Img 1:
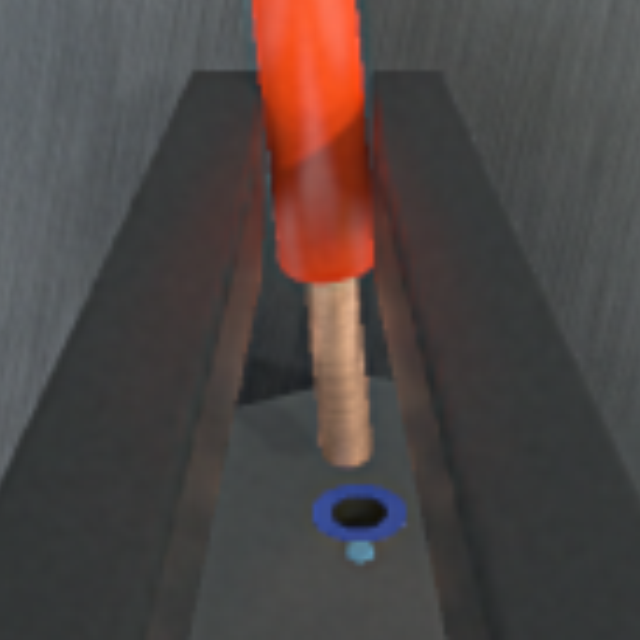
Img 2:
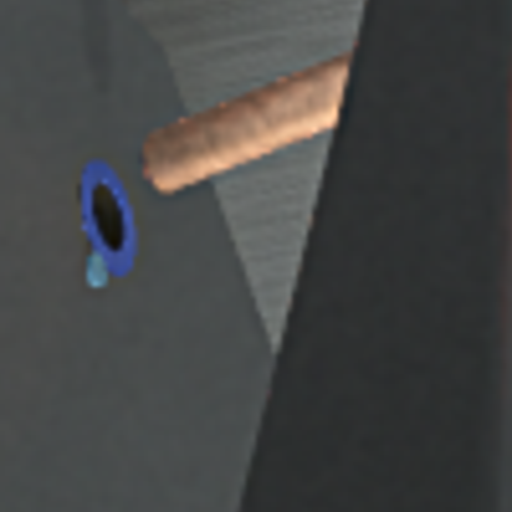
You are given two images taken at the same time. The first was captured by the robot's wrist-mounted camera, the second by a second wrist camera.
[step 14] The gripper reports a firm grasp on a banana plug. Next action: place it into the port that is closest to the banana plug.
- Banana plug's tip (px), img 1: (347, 456)
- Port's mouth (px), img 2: (107, 217)
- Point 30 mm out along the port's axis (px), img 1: (354, 156)
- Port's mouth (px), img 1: (359, 513)
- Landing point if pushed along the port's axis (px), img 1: (348, 493)
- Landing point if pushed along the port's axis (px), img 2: (109, 181)
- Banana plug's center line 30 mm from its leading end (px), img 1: (314, 114)

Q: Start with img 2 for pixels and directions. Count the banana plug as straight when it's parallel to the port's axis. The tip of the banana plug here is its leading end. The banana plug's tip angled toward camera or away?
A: away

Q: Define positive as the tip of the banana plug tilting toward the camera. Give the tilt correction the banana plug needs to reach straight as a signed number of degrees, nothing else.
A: 5
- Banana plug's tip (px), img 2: (153, 164)
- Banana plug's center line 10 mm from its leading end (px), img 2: (282, 112)
